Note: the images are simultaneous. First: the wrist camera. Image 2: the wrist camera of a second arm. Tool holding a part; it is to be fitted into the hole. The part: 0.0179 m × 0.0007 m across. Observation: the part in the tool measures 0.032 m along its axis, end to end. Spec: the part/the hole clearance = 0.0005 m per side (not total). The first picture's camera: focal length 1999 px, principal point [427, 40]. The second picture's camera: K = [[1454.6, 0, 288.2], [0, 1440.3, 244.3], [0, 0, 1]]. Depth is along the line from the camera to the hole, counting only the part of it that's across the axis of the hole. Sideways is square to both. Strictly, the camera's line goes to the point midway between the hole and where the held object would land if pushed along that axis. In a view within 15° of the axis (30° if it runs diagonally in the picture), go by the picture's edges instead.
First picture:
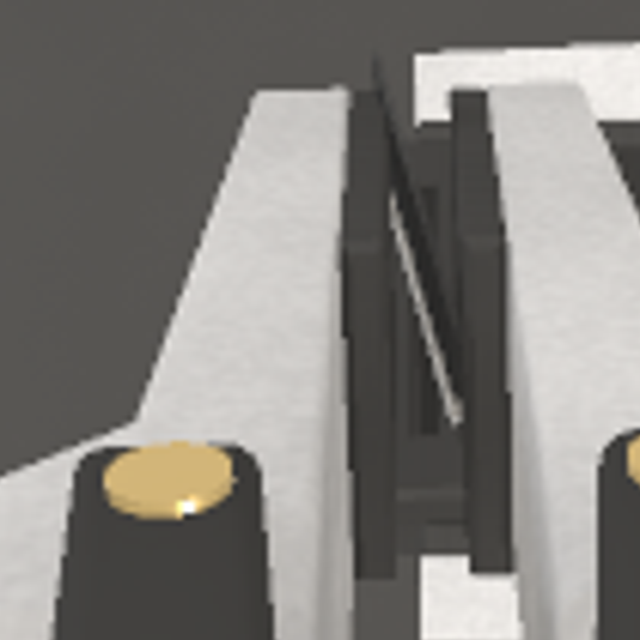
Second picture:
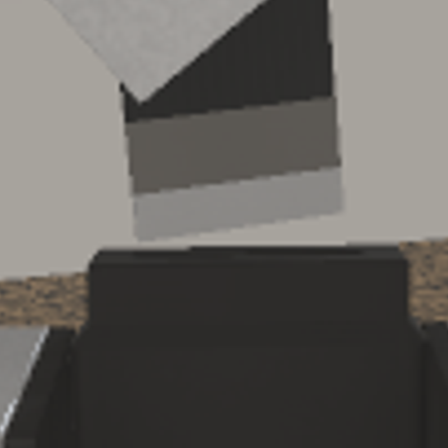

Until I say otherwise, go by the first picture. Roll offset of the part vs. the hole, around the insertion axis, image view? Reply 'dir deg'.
ccw 15
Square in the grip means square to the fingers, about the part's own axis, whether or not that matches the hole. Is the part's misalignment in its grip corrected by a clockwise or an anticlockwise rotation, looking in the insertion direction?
Clockwise
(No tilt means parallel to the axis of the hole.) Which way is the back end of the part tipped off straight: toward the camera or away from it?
The back end is tipped toward the camera.
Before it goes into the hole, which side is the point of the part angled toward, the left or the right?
It's angled toward the left.
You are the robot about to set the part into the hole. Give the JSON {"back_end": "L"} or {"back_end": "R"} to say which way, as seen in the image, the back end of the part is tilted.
{"back_end": "R"}
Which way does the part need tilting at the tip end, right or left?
Right
